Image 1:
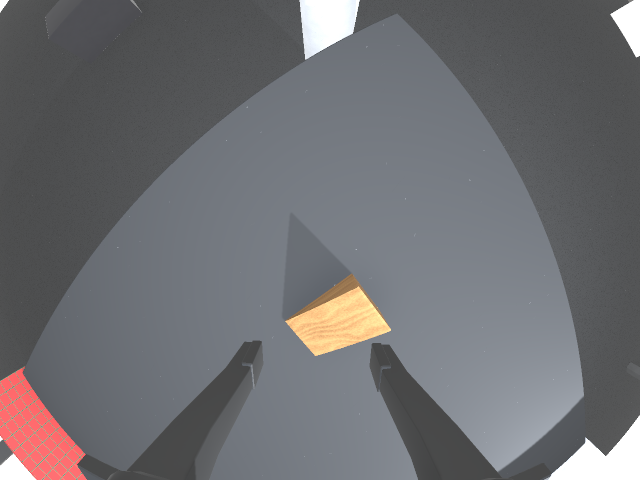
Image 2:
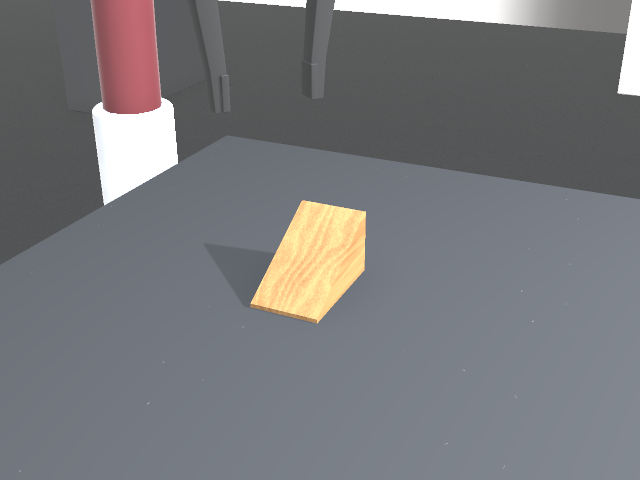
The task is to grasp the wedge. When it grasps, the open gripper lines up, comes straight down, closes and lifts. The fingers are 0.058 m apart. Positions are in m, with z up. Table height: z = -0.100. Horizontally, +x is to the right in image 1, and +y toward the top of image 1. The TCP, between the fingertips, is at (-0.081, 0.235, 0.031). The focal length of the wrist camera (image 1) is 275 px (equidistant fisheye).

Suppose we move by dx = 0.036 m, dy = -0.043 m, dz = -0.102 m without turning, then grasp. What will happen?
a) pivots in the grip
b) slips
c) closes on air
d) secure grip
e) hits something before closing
b

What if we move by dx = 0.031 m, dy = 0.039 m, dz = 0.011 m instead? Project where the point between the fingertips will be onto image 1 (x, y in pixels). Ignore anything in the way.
(384, 290)

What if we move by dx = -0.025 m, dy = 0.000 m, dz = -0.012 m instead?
(273, 343)

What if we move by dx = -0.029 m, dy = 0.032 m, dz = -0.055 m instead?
(275, 274)

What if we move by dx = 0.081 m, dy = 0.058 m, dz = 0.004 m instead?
(472, 248)

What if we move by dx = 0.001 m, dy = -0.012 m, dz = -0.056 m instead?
(319, 331)

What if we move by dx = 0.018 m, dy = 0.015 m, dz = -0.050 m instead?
(343, 299)

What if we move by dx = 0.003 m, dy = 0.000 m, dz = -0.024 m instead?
(322, 336)

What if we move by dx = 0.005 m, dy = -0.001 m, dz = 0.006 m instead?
(326, 363)
